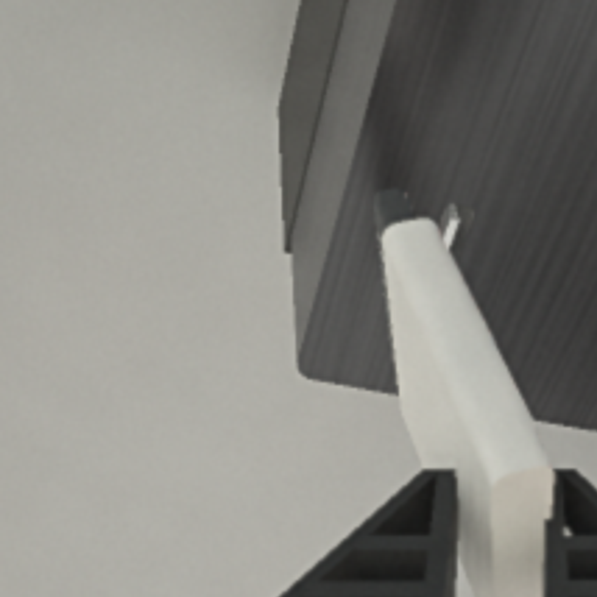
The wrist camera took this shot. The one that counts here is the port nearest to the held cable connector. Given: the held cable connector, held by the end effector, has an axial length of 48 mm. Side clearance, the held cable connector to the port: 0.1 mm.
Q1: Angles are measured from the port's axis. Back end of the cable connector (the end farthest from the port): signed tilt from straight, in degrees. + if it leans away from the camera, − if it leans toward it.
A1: 3°
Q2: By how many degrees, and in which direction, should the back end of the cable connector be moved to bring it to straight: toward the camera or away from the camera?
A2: 3°, toward the camera
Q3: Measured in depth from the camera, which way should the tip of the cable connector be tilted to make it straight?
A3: Away from the camera
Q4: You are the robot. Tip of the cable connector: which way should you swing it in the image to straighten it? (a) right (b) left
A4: a
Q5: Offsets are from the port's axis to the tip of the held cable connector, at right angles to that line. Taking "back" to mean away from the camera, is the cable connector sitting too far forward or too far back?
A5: too far forward
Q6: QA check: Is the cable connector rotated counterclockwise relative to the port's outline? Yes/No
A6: Yes
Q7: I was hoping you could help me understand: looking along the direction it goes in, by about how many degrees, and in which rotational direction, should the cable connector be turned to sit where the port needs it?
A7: 21° clockwise
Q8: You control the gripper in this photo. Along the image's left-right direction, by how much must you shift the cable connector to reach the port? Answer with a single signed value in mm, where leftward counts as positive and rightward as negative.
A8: -4.6 mm
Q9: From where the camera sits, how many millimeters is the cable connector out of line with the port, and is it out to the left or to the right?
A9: 4.6 mm, to the left
